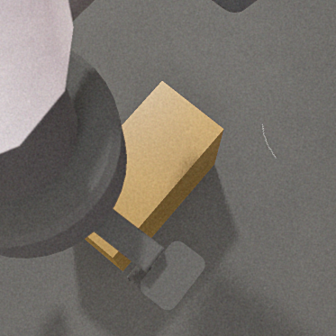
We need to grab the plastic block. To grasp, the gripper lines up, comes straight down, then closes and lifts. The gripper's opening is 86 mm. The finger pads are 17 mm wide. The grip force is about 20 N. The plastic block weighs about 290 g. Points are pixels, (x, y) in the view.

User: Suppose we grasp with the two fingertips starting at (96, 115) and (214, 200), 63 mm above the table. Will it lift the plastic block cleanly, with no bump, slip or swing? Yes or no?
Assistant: Yes
